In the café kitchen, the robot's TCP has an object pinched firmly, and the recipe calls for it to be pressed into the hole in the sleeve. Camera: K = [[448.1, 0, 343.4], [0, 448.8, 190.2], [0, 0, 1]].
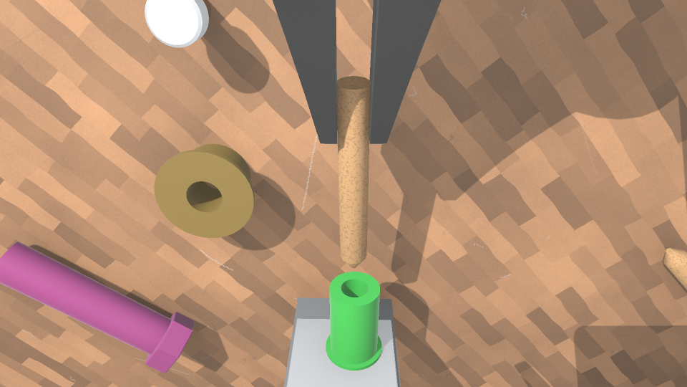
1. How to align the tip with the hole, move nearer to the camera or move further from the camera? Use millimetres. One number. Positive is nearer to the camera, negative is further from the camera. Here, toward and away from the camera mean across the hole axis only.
0.8

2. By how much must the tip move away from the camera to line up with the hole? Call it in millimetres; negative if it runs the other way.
-0.8

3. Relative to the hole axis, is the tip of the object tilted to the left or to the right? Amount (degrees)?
right, 1 deg

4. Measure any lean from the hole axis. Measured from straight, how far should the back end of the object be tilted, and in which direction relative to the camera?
7°, away from the camera

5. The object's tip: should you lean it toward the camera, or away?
toward

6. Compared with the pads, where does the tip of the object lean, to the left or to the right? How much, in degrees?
right, 1 deg
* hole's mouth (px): (354, 287)
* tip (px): (353, 265)
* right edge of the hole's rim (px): (368, 288)
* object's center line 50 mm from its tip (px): (353, 154)
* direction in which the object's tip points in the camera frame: [0.01, 0.81, 0.58]
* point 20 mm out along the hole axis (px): (355, 246)
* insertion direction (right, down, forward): [0.00, 0.87, 0.49]
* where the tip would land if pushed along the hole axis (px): (353, 286)
